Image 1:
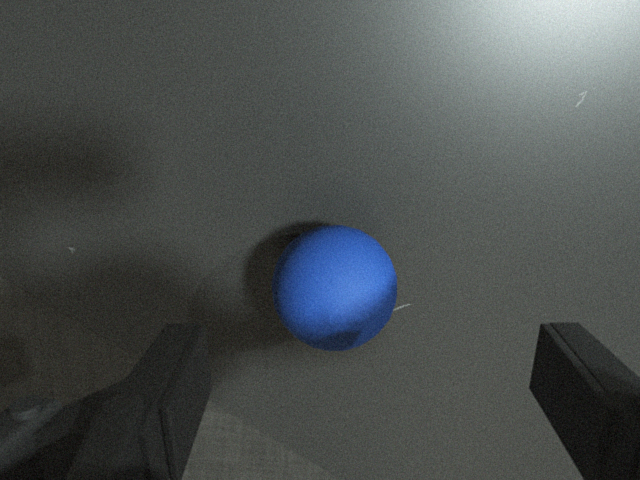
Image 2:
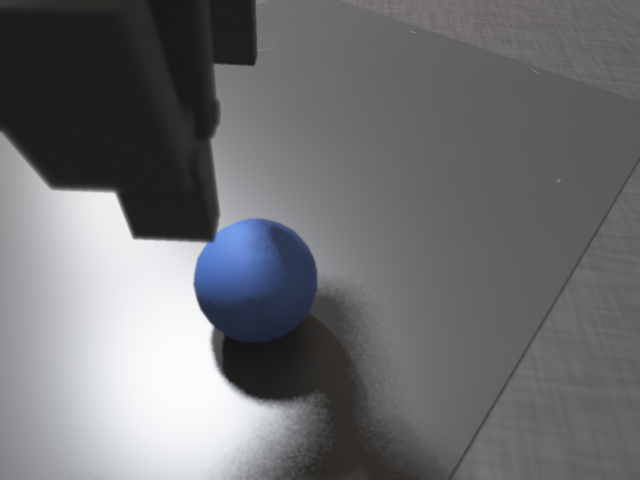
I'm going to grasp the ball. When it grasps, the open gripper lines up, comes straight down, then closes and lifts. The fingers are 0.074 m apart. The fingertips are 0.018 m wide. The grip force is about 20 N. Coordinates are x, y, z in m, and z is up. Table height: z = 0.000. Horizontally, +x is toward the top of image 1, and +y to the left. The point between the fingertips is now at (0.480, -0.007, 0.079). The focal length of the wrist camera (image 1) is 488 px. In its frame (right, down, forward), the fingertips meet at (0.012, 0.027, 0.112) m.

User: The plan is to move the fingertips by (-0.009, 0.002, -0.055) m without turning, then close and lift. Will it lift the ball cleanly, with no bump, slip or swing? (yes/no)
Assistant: yes

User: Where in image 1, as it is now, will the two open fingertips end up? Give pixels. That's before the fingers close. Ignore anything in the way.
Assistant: (241, 282) and (459, 282)

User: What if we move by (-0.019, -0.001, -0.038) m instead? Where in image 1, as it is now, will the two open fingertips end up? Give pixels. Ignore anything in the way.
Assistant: (245, 334) and (480, 334)

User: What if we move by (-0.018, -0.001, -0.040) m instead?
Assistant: (245, 329) and (478, 328)

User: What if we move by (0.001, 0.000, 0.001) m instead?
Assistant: (207, 355) and (537, 355)

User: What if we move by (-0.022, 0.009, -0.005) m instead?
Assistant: (187, 418) and (478, 418)

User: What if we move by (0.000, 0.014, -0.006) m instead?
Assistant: (156, 340) and (464, 340)

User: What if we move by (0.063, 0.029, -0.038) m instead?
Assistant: (109, 60) and (399, 57)
